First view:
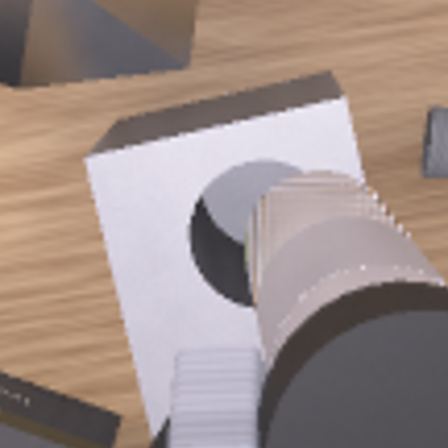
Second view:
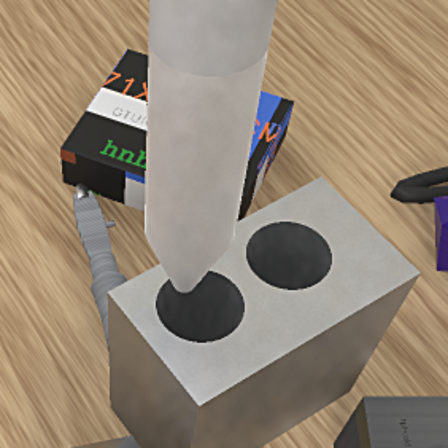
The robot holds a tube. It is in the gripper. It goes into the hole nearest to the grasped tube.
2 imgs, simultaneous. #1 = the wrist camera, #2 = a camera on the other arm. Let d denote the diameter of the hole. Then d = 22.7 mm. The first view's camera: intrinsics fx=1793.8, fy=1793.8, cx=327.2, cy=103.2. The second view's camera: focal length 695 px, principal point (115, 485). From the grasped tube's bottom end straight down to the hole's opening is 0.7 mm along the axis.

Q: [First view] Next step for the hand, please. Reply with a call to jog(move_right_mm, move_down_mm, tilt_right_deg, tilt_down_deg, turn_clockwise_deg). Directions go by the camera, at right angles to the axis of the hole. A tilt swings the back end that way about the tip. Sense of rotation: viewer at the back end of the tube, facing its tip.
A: jog(-6.9, 1.6, -3, 0, 0)
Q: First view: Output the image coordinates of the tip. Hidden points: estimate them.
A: (310, 224)
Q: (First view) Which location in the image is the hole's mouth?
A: (264, 234)
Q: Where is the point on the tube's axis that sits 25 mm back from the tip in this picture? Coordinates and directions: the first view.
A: (323, 252)
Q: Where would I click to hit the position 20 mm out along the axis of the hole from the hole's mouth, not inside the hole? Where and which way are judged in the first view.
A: (264, 257)
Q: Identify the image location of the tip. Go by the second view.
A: (184, 284)
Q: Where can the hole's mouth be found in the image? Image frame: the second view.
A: (200, 305)
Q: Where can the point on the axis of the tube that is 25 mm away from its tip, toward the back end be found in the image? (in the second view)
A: (191, 208)
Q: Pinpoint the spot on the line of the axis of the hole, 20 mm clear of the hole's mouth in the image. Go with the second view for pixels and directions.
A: (209, 250)
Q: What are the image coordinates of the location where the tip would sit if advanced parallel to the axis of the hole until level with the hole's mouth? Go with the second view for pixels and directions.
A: (183, 286)
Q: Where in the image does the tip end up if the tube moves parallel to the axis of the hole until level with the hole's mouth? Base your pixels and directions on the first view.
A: (310, 223)
